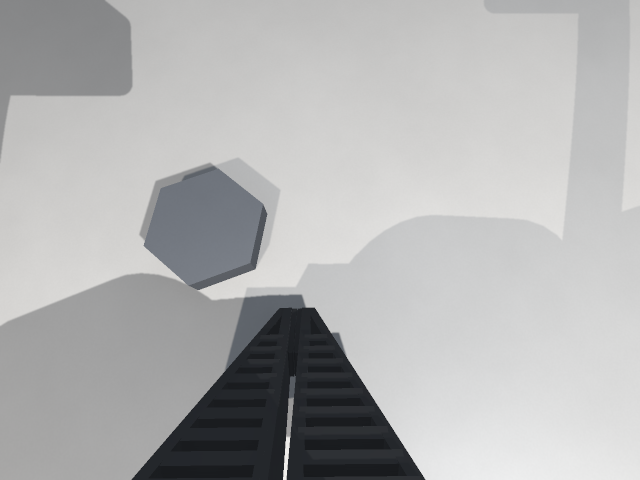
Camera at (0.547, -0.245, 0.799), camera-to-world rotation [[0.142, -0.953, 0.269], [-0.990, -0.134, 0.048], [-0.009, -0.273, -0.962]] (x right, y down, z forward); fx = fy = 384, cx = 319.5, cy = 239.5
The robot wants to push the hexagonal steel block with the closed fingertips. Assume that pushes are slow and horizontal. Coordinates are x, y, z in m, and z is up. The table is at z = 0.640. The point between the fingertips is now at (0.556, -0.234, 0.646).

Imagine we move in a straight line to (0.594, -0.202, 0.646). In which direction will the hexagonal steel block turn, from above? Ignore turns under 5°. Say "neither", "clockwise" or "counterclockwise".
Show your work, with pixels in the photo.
The push goes from (297, 319) to (238, 217).
In the photo, it goes mostly up.
The center of mass is at (208, 229).
The push's line passes right of the center of mass.
Pushing up, right of the center of mass, turns it counterclockwise.
Answer: counterclockwise

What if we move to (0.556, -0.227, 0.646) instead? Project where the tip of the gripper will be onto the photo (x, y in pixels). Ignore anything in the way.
(280, 317)

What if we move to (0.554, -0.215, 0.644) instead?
(251, 318)

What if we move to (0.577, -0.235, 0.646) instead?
(308, 268)
